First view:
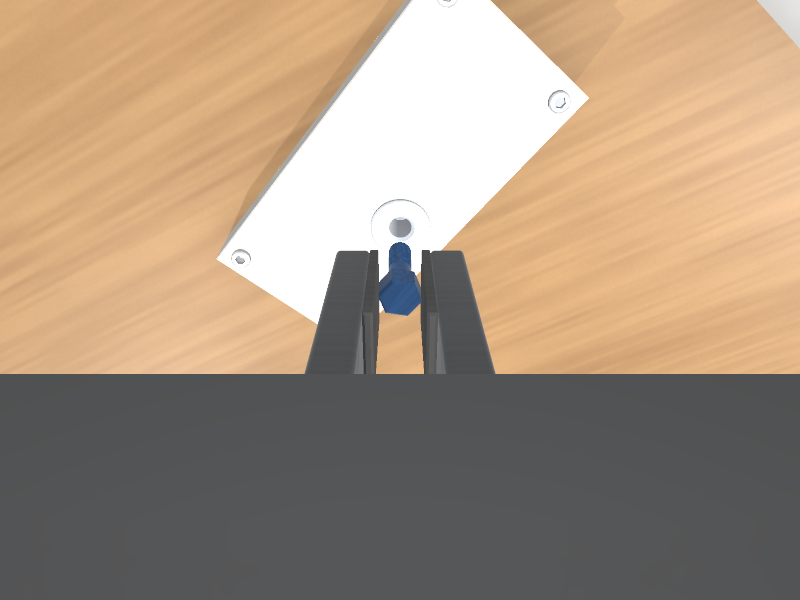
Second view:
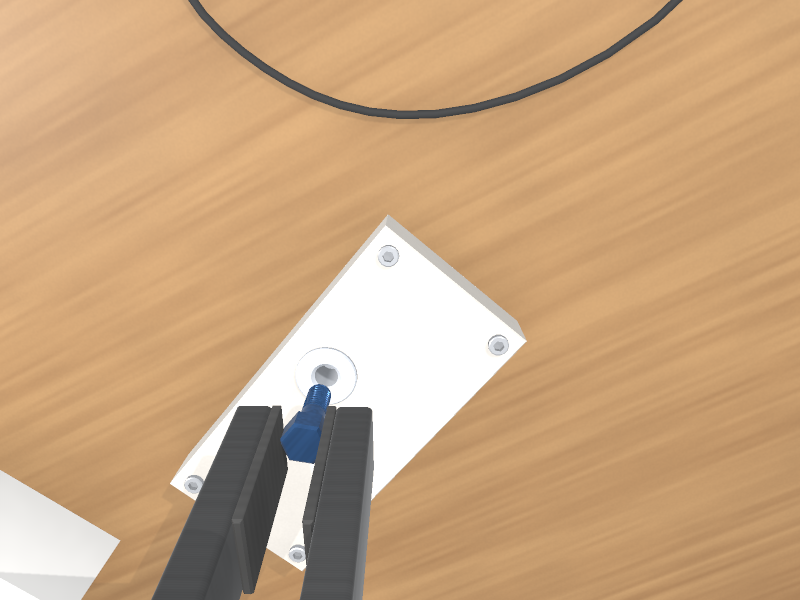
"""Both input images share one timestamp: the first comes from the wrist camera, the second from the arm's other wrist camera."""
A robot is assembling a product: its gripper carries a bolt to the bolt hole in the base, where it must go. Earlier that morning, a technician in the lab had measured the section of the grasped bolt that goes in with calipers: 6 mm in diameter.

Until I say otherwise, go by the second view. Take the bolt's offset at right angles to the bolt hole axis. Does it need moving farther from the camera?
Yes.
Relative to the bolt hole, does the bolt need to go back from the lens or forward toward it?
Back from the lens, 1.0 mm.
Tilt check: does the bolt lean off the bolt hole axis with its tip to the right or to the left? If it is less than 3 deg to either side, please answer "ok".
ok
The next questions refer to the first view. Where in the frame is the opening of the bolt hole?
(400, 228)
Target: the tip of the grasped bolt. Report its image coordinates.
(399, 251)
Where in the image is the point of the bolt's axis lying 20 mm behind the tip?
(399, 290)
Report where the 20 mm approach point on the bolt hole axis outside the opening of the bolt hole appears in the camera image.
(400, 262)
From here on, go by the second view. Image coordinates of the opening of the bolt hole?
(325, 377)
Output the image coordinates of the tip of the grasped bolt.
(319, 394)
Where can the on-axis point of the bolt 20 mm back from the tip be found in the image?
(306, 435)
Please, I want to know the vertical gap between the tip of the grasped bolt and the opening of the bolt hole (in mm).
11.8 mm
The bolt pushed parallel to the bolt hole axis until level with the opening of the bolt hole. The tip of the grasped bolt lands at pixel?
(326, 374)
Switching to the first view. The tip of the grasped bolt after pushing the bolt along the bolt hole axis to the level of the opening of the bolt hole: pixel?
(399, 232)
